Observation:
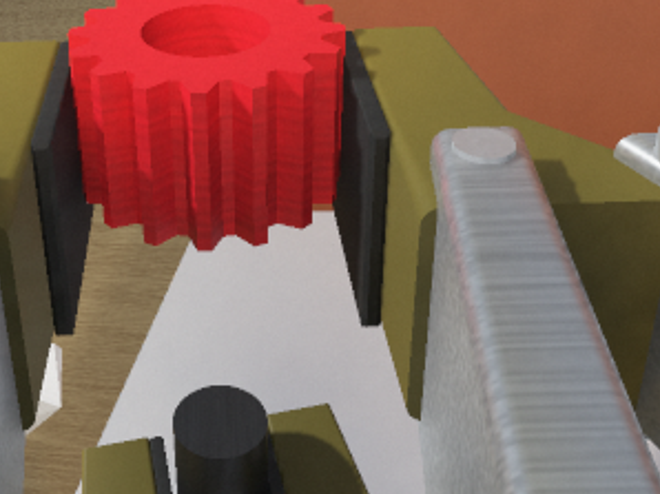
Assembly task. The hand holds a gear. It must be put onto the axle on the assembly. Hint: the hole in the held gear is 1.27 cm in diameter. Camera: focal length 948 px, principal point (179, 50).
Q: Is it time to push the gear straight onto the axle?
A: Yes. It's lined up and straight, so slide it straight on.
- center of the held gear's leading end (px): (210, 172)
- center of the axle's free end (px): (220, 420)
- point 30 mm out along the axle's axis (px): (212, 211)
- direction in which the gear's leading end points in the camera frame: [0.05, 0.91, 0.42]

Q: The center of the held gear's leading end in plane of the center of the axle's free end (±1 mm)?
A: no
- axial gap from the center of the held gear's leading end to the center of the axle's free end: 34.9 mm
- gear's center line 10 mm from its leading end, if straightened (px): (207, 87)
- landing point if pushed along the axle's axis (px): (220, 420)
